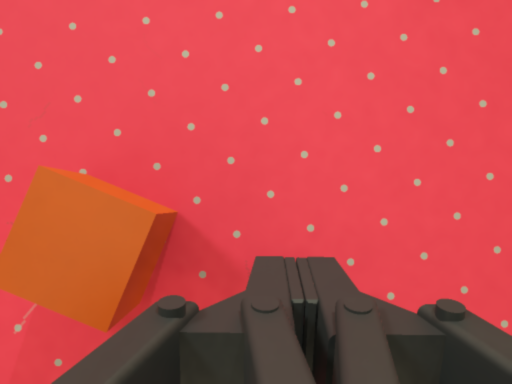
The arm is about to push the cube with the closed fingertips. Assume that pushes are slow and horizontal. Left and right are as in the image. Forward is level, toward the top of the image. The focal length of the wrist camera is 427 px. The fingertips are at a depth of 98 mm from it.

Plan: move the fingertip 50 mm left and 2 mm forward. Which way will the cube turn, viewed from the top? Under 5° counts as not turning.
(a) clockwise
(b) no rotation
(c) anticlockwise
a

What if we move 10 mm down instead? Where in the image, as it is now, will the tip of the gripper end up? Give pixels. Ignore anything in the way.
(289, 289)
